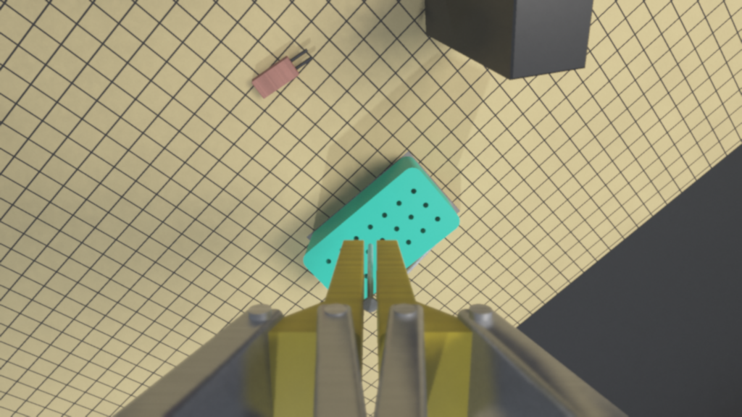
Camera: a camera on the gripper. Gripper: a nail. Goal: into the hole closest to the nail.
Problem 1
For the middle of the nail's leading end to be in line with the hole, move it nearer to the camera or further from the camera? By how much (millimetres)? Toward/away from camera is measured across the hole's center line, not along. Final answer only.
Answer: 0.2 mm further
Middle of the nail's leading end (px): (370, 243)
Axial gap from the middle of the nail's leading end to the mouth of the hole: 21.3 mm
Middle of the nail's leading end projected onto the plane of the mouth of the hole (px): (370, 226)
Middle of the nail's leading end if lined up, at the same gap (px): (370, 243)
